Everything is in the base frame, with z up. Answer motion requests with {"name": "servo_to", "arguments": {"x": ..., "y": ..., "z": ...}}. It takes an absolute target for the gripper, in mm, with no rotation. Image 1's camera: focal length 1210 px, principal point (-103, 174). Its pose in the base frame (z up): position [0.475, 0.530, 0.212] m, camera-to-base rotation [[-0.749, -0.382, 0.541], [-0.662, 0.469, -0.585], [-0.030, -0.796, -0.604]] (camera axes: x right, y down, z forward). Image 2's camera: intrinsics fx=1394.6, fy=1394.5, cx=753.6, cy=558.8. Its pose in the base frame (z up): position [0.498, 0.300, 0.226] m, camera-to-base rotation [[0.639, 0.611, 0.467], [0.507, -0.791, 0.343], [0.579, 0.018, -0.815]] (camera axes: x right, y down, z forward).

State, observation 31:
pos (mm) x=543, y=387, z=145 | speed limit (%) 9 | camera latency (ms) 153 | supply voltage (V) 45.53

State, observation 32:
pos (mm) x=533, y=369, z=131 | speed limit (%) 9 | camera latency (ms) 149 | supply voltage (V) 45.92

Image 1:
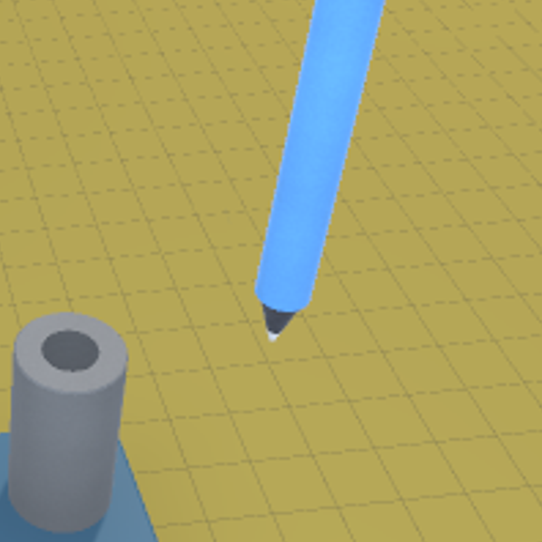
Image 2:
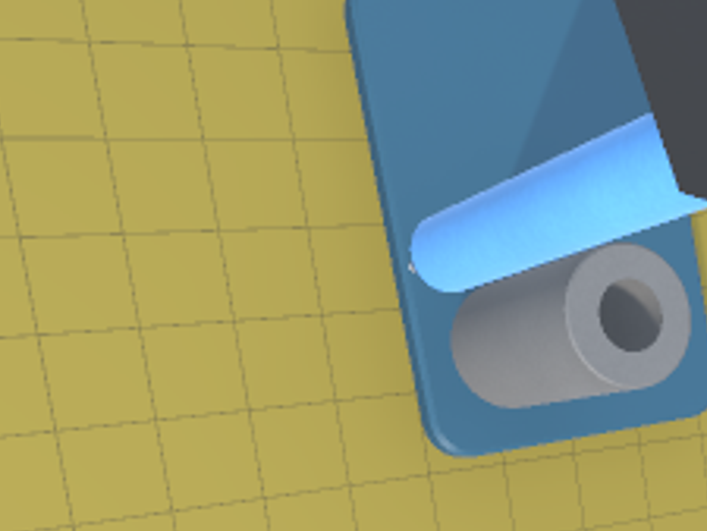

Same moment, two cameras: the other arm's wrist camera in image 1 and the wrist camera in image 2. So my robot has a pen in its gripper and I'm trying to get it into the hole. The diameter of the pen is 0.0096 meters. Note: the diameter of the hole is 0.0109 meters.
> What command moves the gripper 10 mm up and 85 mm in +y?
{"name": "servo_to", "arguments": {"x": 533, "y": 454, "z": 141}}

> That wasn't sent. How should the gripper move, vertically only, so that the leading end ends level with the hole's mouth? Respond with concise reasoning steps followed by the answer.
Now at x=533, y=369, z=131
Move by x=0, y=0, z=-6
x: 533 + 0 = 533
y: 369 + 0 = 369
z: 131 - 6 = 125
Answer: {"name": "servo_to", "arguments": {"x": 533, "y": 369, "z": 125}}

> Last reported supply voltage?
45.92 V
